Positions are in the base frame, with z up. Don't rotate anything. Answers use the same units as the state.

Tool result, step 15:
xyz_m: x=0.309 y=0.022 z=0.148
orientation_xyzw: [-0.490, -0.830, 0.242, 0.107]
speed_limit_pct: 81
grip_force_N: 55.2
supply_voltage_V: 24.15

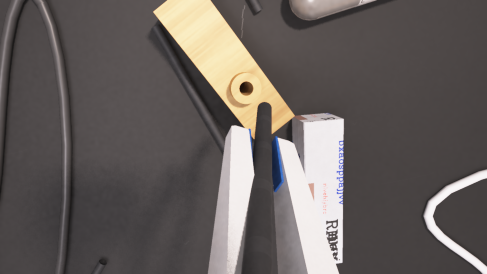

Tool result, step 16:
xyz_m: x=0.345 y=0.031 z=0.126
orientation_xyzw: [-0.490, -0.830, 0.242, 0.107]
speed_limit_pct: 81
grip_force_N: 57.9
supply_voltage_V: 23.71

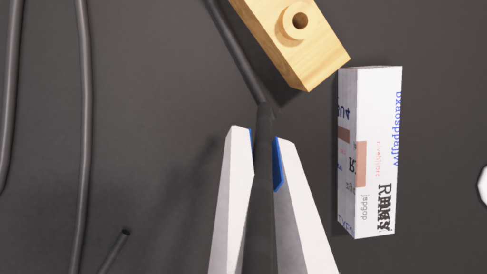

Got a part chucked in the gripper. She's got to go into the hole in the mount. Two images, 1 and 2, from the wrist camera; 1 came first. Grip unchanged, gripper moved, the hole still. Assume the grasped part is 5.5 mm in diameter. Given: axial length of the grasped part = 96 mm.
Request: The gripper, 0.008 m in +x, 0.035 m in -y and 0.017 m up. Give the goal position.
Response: x=0.353 y=-0.004 z=0.143
